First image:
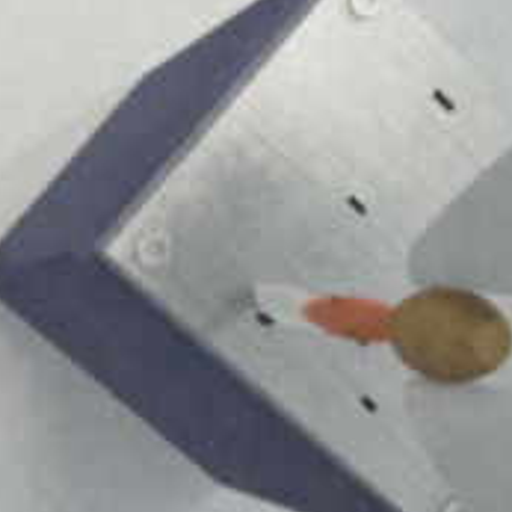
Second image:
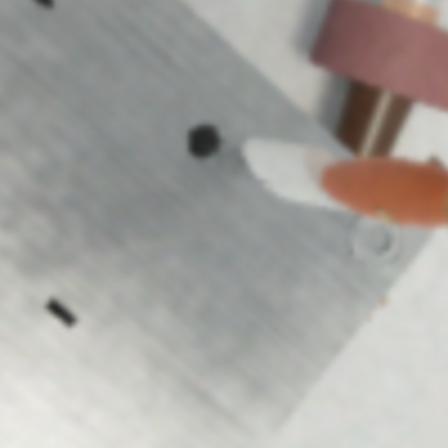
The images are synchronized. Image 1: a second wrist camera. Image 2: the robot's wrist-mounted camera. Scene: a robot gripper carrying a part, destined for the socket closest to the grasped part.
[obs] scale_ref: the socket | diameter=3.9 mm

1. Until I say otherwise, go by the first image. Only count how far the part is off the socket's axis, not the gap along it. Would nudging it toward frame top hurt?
Yes
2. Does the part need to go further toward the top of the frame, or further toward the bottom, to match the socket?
Further toward the bottom
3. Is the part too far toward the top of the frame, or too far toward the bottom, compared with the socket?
Too far toward the top
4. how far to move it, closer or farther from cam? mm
farther, 4 mm
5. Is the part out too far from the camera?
No
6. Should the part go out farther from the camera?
Yes
